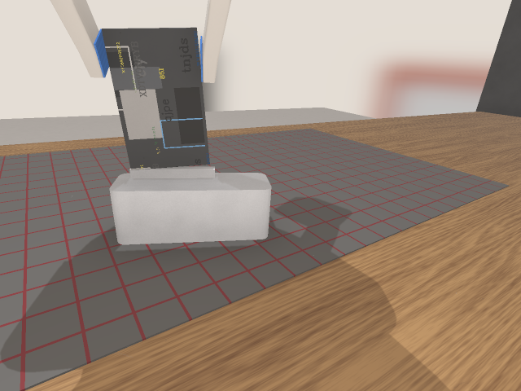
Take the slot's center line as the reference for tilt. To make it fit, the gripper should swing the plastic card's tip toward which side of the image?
Left

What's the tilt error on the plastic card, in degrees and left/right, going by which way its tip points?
4° right

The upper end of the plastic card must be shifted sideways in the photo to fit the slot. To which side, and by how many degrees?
Right, 4°

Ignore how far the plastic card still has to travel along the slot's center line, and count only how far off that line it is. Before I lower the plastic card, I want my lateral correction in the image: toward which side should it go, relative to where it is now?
The right.
